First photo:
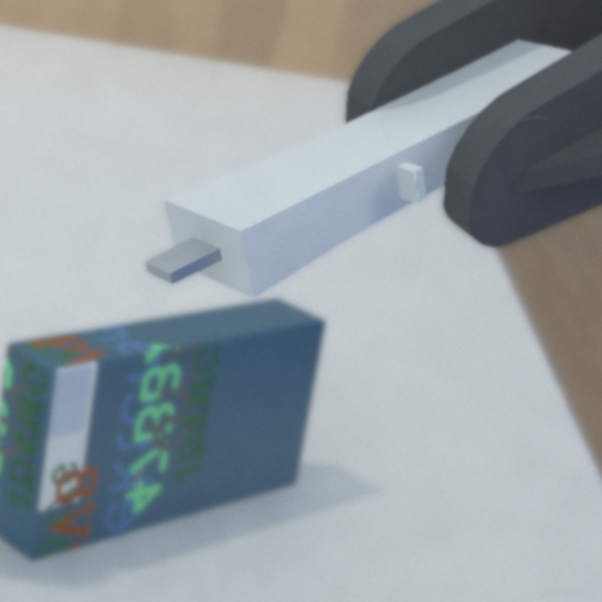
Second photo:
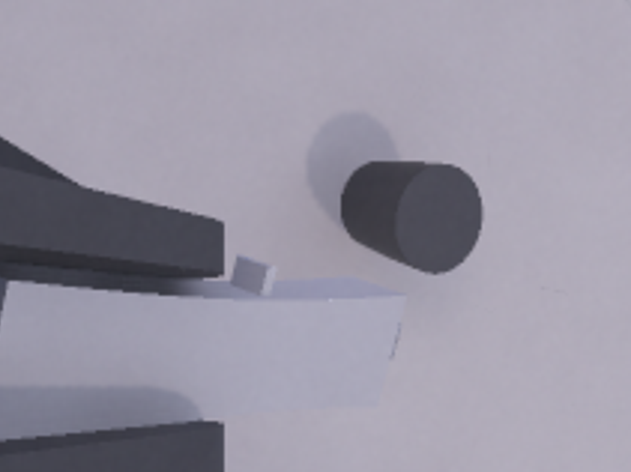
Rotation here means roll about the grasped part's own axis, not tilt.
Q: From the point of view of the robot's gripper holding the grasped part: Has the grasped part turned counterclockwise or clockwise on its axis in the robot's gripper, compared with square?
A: clockwise
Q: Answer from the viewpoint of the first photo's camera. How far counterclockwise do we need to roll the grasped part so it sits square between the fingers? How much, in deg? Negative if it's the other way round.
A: -18
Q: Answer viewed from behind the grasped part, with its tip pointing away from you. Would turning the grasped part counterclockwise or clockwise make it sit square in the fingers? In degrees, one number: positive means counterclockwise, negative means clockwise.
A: +18
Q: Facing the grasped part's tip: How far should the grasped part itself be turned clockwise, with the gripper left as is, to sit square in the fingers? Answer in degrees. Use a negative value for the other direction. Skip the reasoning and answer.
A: +18
